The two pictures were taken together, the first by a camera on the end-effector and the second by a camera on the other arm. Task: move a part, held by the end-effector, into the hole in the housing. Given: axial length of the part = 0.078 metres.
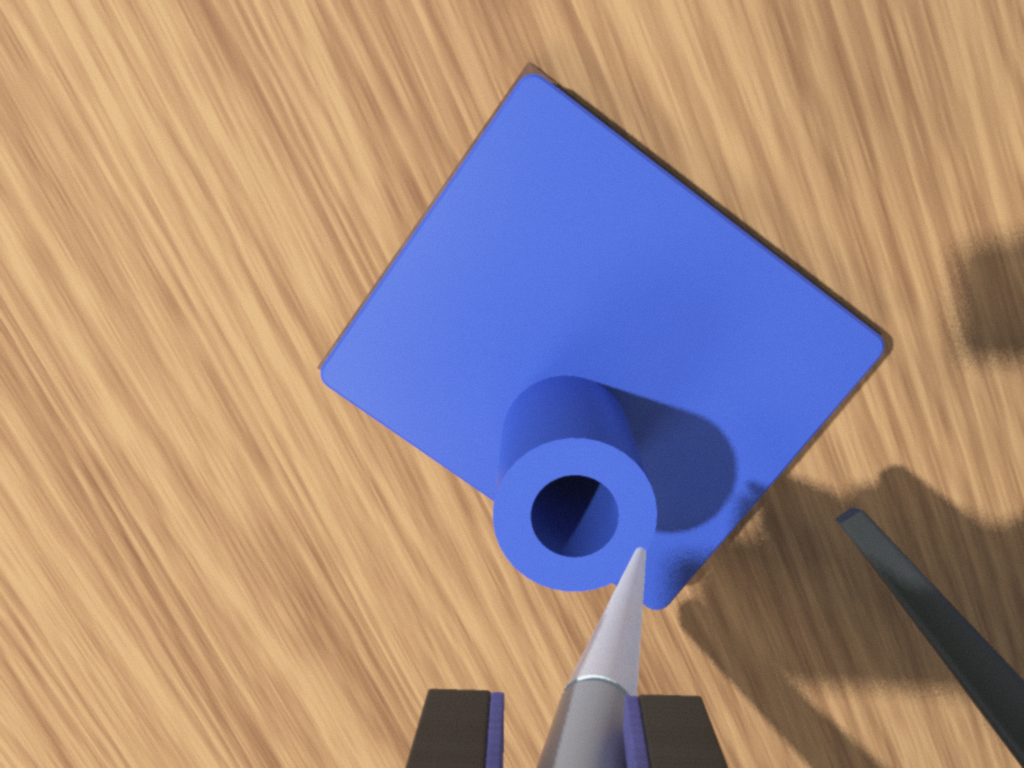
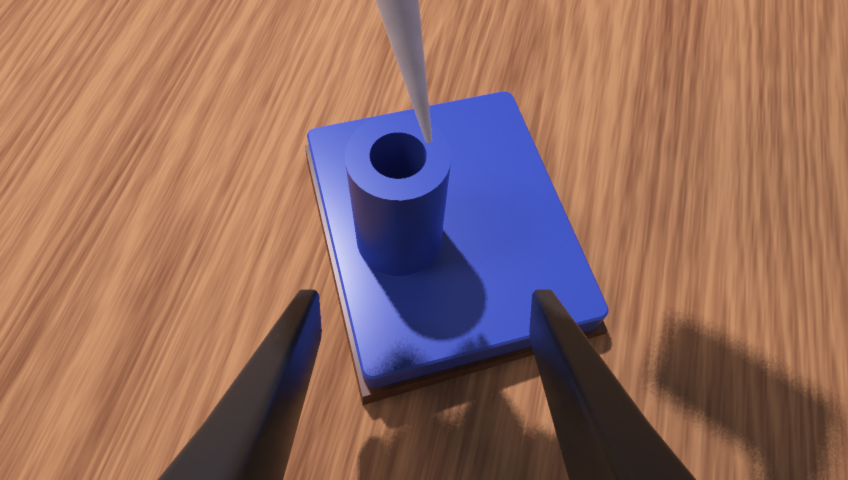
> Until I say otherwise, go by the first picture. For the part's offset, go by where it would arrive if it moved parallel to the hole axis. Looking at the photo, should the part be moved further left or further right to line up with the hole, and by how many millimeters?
Further left, 9.6 mm
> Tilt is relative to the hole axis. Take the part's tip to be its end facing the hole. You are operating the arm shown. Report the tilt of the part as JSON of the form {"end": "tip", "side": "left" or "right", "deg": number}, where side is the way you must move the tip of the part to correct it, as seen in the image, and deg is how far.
{"end": "tip", "side": "left", "deg": 13.2}
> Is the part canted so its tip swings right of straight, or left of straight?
Right
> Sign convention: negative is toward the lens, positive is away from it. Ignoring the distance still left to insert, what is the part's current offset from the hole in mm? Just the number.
2.0
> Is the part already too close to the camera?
No
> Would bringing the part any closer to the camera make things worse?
No
